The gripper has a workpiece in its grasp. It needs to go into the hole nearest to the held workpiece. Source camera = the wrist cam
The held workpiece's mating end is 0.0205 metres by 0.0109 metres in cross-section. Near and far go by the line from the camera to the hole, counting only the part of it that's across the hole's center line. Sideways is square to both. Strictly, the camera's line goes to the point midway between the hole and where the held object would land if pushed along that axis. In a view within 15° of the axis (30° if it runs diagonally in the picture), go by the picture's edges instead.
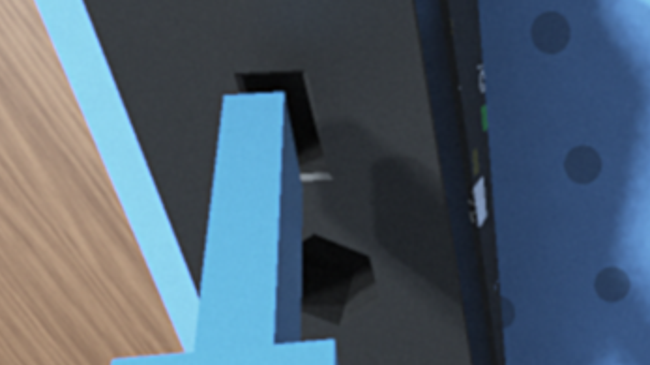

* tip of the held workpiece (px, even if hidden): [265, 140]
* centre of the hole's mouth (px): [285, 128]
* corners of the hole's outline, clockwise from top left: [240, 77], [302, 75], [327, 175], [269, 177]
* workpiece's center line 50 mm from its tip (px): [255, 300]
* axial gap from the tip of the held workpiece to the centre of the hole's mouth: 13 mm
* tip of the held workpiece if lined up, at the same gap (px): [271, 158]
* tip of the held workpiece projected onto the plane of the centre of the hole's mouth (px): [279, 110]
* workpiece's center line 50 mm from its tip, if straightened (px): [195, 291]
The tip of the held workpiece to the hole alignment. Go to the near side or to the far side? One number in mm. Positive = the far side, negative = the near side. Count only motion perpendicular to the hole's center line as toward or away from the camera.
3
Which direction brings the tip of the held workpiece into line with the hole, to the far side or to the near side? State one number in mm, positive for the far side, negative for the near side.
3
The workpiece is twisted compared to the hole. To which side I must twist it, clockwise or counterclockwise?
Counterclockwise
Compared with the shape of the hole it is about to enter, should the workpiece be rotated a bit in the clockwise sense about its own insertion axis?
No
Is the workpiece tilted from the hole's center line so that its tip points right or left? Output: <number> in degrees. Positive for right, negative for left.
-10.1
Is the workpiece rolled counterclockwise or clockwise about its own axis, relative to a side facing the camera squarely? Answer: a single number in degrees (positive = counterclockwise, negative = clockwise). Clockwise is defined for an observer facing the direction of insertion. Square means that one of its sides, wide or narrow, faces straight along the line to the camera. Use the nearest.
14.1
